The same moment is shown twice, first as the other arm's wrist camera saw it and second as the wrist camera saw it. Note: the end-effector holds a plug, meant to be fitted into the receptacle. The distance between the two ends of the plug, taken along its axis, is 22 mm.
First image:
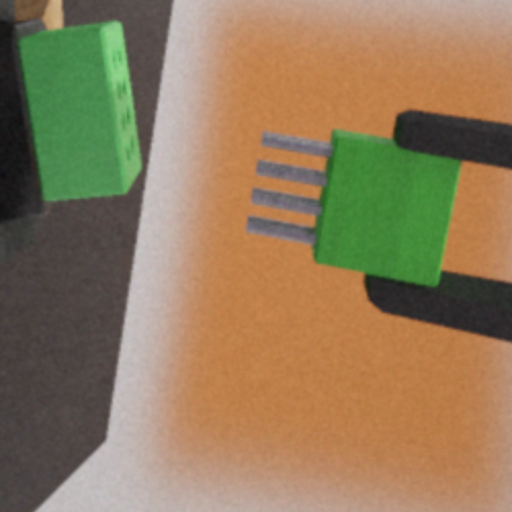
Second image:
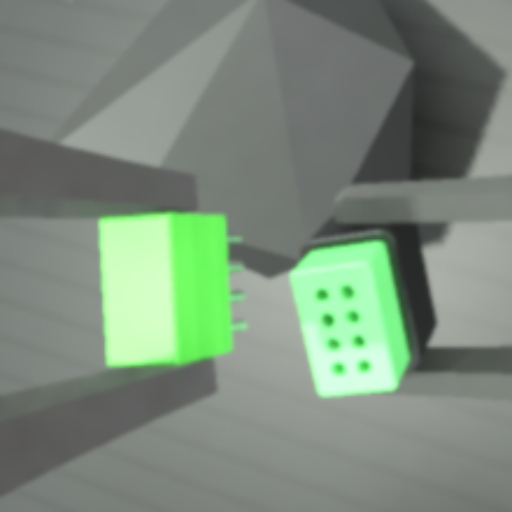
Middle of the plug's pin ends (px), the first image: (254, 181)
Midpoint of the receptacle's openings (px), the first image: (124, 104)
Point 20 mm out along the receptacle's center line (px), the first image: (306, 83)
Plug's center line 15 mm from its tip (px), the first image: (381, 204)
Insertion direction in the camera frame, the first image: [-0.98, 0.11, 0.19]
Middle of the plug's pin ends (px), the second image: (225, 281)
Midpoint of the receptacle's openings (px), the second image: (342, 331)
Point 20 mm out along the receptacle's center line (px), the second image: (298, 395)
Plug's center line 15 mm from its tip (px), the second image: (169, 287)
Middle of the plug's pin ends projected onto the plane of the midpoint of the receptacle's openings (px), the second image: (259, 250)
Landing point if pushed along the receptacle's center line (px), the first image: (150, 190)
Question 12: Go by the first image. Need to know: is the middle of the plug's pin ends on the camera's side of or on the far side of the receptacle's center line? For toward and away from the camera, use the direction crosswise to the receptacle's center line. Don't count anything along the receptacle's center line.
Far side
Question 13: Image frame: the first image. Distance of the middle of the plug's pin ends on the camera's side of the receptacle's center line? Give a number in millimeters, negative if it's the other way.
-11
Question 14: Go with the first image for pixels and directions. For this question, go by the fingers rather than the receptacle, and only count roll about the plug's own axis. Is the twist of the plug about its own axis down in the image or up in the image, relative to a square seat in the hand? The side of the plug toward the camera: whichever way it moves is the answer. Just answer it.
Up
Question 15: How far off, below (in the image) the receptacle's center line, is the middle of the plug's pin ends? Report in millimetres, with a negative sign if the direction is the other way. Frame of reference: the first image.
+10
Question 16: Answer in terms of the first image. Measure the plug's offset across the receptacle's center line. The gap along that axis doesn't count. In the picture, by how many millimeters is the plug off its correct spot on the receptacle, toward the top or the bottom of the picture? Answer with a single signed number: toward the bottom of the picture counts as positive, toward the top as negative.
+10 mm
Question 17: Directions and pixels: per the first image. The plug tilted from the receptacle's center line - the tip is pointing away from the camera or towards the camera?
Towards
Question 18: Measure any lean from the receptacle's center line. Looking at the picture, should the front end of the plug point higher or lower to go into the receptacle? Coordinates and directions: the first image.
lower
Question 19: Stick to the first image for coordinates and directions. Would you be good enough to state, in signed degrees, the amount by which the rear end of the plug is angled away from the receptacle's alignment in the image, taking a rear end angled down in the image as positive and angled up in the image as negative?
+16°
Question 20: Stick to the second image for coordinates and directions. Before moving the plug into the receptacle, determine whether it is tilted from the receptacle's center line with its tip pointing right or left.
Right
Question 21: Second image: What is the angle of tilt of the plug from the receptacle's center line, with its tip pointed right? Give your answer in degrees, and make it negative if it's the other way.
+3
